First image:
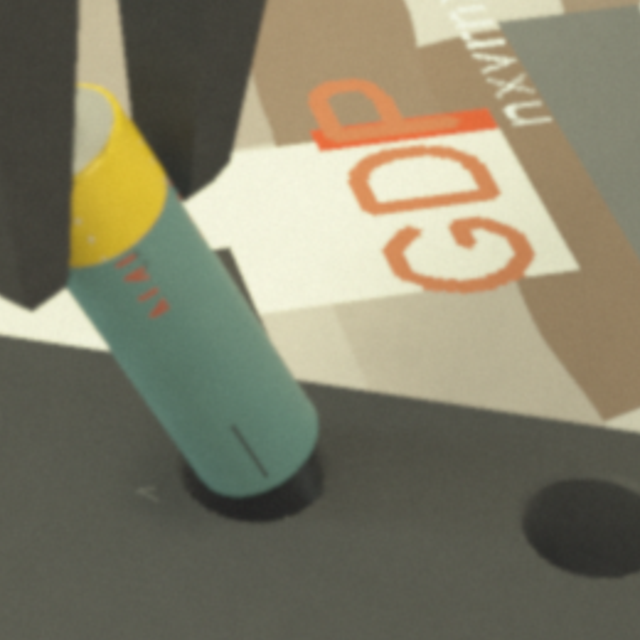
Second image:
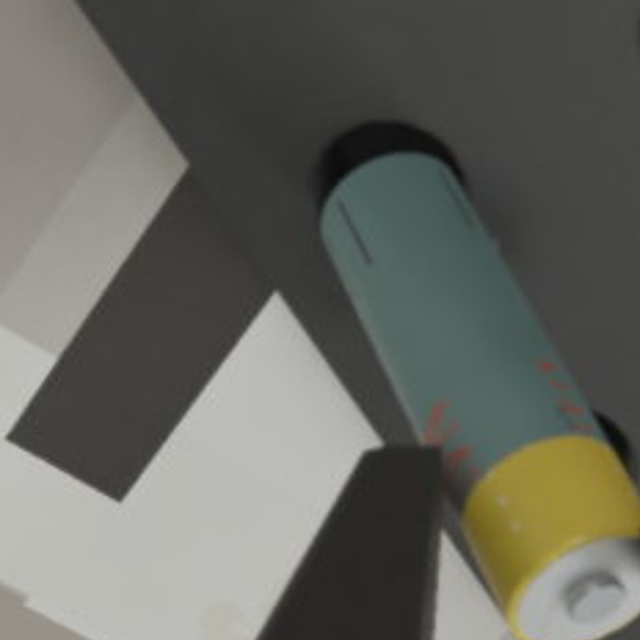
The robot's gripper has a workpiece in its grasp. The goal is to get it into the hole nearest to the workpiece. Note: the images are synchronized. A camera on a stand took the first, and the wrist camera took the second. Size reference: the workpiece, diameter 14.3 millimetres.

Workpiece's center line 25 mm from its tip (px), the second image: x=480, y=382
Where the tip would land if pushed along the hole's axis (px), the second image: x=393, y=190
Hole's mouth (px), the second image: x=389, y=196
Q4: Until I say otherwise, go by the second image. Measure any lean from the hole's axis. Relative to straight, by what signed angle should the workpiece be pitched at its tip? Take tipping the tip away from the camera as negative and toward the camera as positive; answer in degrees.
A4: -10°
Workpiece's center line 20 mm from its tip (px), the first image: x=181, y=330
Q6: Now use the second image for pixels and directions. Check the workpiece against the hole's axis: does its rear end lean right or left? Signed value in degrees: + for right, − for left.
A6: 26
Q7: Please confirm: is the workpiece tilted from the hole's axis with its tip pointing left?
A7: Yes
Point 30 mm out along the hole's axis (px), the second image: x=360, y=343
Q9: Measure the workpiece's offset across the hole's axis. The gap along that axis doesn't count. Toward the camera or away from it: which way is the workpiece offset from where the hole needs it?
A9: Toward
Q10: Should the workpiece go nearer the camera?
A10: No
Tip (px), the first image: x=257, y=442
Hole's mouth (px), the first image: x=253, y=469
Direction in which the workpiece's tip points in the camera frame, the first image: [0.42, 0.56, 0.71]
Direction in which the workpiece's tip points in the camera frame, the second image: [-0.38, -0.67, 0.64]
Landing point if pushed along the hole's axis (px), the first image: x=255, y=474
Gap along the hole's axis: 4.6 mm
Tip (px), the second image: x=389, y=210
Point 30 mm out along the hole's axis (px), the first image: x=269, y=252
